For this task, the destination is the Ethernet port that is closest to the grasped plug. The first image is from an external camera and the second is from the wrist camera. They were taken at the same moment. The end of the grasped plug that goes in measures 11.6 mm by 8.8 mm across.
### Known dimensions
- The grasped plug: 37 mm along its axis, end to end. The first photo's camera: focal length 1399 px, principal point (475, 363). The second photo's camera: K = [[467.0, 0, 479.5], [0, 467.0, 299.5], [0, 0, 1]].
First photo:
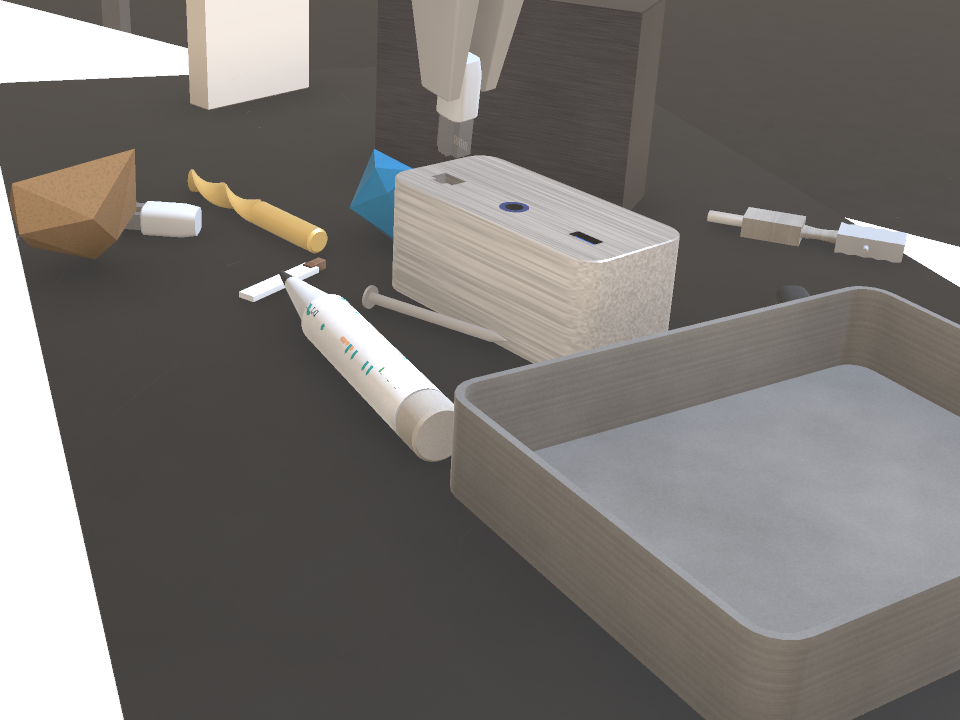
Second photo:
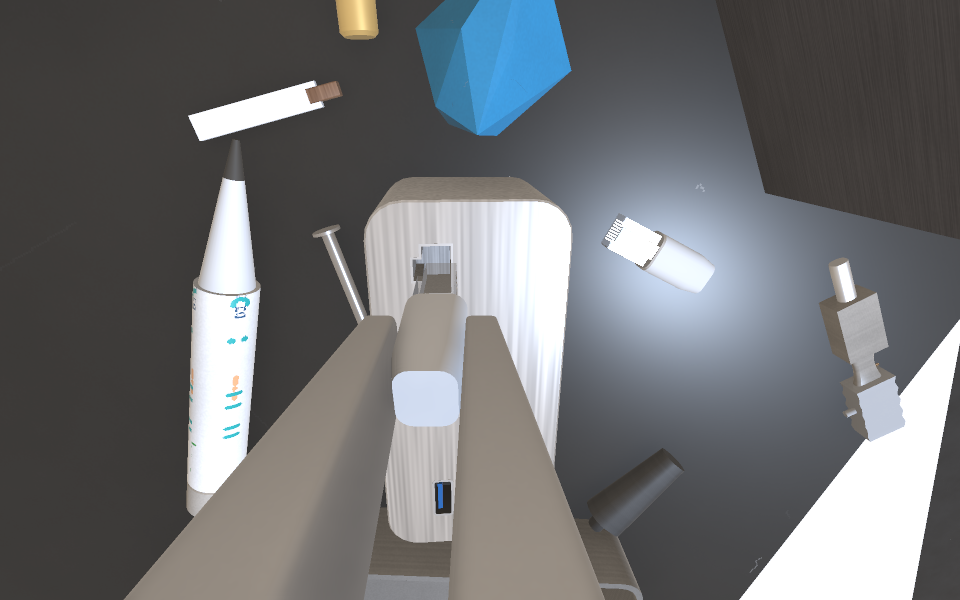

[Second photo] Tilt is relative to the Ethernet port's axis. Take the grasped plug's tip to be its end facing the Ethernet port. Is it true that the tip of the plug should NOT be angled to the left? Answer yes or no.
no
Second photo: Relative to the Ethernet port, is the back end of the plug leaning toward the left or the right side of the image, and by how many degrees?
Toward the left side, 4 degrees
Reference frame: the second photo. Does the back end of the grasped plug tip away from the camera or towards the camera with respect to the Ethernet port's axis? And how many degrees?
Away, 9°
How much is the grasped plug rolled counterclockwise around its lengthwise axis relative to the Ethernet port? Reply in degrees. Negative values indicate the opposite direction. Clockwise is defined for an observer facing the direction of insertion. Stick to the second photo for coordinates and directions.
1
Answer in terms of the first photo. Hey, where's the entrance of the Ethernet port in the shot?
(448, 179)
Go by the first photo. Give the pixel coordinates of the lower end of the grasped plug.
(453, 150)
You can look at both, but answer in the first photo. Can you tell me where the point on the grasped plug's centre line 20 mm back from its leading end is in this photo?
(458, 101)
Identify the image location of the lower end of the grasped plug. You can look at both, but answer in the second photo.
(442, 285)
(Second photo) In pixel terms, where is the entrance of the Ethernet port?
(436, 270)
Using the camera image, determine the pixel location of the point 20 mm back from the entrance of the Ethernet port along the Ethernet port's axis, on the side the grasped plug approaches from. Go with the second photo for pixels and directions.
(435, 299)
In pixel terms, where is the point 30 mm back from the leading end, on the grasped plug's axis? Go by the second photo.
(430, 369)
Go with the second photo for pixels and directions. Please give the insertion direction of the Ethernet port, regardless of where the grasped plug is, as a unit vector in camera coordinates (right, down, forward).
[-0.08, -0.37, 0.93]
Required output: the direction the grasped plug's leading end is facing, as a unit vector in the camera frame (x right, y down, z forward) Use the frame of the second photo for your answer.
[0.00, -0.50, 0.86]
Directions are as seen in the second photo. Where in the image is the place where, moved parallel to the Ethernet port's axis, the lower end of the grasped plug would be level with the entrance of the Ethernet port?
(442, 270)
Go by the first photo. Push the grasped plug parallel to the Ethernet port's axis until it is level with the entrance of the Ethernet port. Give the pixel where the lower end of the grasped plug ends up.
(452, 178)
